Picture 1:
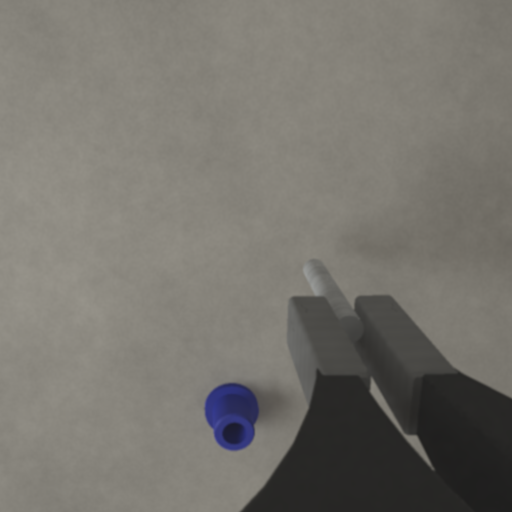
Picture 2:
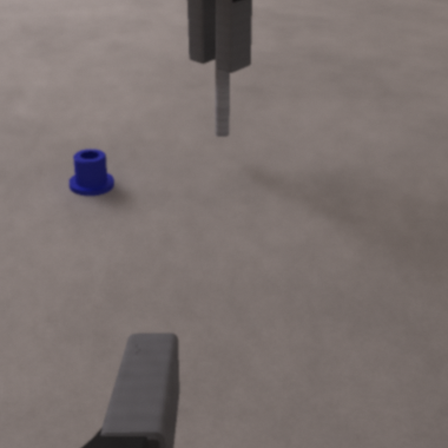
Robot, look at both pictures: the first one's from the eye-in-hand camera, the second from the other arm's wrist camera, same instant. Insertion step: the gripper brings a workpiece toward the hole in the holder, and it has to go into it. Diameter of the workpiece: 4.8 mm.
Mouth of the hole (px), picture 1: (234, 433)
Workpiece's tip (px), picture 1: (313, 269)
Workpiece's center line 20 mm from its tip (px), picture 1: (334, 303)
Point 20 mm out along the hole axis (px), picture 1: (242, 497)
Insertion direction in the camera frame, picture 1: [-0.01, -0.18, 0.98]
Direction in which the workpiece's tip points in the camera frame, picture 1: [0.04, -0.18, 0.98]
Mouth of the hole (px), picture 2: (89, 155)
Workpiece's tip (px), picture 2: (222, 134)
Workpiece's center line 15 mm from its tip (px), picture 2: (222, 90)
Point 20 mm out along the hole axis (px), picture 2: (85, 93)
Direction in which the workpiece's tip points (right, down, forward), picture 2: [-0.01, 0.89, 0.46]
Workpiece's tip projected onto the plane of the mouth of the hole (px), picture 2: (222, 135)
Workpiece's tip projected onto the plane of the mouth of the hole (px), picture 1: (313, 268)
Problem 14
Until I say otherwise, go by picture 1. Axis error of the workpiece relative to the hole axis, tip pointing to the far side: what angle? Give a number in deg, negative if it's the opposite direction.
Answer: +1
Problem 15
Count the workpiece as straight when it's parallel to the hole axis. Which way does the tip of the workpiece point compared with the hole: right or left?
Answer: Right
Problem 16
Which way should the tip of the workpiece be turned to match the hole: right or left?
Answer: Left
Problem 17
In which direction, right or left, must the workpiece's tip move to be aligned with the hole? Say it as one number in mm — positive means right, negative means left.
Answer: -28.8
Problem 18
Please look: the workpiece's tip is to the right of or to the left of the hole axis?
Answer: Right
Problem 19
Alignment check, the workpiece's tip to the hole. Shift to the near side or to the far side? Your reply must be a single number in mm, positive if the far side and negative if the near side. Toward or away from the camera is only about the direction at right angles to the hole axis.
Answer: +34.0
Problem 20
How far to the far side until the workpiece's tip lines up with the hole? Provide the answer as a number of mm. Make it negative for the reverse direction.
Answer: +34.0
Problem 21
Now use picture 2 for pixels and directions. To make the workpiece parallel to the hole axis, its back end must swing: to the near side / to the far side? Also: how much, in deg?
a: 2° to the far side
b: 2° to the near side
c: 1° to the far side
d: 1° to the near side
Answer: b
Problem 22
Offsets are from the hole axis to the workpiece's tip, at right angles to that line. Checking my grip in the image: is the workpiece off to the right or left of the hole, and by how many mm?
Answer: Right, 42.0 mm
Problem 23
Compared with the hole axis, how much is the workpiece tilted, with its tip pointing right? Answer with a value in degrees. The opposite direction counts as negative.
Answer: +2
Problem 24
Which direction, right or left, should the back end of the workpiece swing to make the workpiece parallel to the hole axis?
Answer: Right
